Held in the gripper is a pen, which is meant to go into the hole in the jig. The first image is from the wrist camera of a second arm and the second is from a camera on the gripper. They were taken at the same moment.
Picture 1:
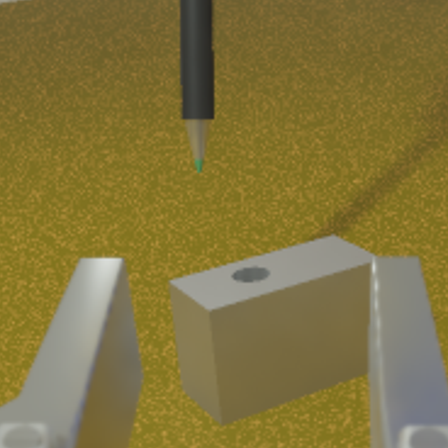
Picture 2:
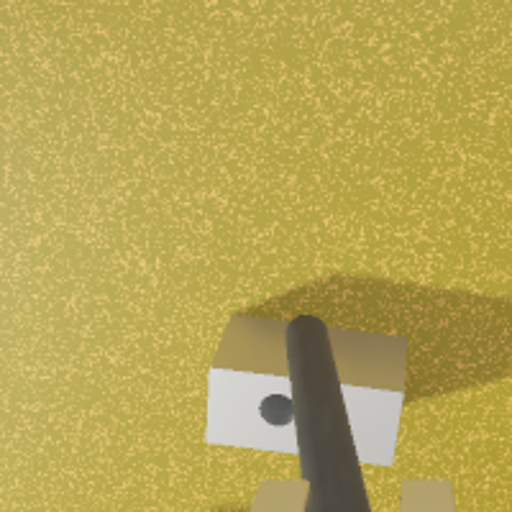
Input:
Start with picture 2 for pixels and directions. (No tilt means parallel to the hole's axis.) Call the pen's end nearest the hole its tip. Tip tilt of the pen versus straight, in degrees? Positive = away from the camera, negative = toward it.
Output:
+10.9°

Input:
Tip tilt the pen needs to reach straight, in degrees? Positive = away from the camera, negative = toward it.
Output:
-10.9°

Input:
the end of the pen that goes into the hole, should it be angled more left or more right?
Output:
right

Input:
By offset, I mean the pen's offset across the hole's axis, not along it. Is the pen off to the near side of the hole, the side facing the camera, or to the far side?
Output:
near

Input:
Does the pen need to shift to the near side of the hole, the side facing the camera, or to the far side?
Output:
far

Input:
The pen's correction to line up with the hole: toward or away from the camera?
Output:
Away
